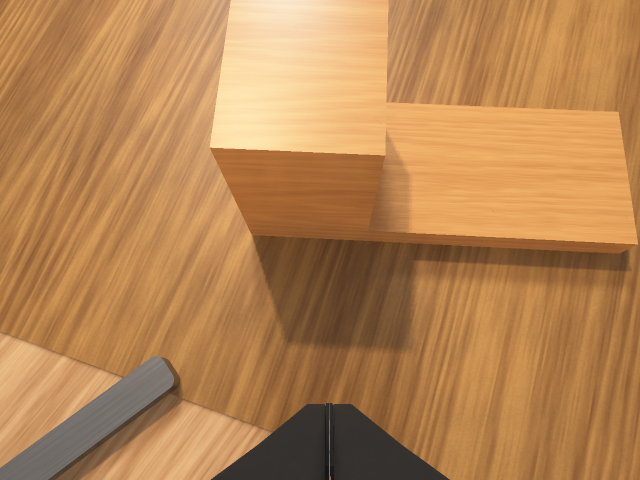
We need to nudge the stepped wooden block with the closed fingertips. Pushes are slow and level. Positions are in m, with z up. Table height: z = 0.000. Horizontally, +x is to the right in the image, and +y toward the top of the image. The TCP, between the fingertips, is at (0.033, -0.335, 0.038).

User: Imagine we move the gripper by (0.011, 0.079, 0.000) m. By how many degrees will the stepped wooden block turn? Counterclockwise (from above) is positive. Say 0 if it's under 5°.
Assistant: 0

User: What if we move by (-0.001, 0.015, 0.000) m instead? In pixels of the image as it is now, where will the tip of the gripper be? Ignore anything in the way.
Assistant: (324, 359)

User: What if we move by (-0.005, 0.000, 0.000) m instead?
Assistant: (311, 412)

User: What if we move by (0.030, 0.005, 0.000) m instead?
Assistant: (433, 393)
